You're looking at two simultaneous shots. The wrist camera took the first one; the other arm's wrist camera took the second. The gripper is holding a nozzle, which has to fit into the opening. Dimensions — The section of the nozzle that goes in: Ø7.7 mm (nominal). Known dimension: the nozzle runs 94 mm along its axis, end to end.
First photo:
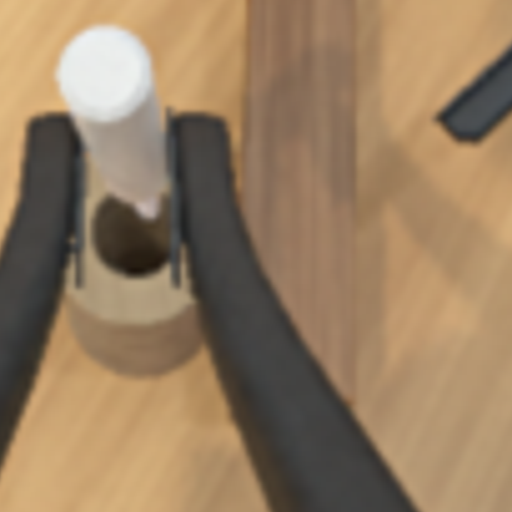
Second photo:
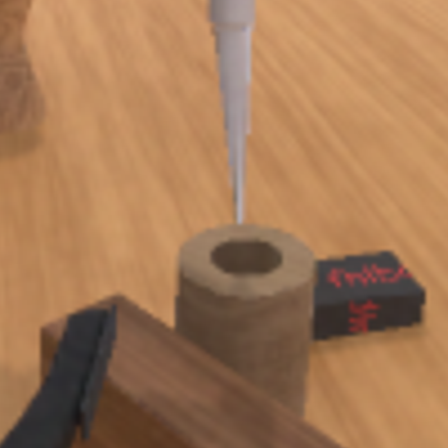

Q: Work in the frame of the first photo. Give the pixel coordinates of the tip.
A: [151, 214]

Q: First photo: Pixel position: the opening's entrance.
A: [136, 230]

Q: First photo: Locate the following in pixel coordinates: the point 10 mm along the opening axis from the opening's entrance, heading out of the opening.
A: [134, 212]

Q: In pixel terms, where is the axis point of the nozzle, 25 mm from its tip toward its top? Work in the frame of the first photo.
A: [142, 187]

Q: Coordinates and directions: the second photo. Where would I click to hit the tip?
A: [239, 221]

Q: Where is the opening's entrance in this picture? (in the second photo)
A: [246, 257]

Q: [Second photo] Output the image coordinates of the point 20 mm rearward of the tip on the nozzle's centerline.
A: [236, 127]

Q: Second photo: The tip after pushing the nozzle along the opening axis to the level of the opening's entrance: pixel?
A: [238, 261]

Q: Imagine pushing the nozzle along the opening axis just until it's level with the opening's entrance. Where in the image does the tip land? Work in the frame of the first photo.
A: [152, 230]

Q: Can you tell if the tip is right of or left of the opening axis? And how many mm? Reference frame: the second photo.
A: 1.8 mm left

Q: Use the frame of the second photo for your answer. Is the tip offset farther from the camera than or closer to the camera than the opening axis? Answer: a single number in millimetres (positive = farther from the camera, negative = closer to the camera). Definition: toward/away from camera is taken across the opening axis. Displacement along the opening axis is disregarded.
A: -2.0

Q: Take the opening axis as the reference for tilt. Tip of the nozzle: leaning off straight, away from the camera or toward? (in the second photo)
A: Toward

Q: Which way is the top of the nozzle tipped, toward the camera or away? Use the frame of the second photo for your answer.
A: away

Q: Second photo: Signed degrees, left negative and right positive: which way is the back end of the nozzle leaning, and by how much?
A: -5°

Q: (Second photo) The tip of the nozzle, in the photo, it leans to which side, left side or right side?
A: right

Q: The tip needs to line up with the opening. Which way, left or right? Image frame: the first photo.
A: Left

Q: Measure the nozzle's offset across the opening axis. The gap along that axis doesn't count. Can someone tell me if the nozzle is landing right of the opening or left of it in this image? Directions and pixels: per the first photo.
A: It's landing right of it.
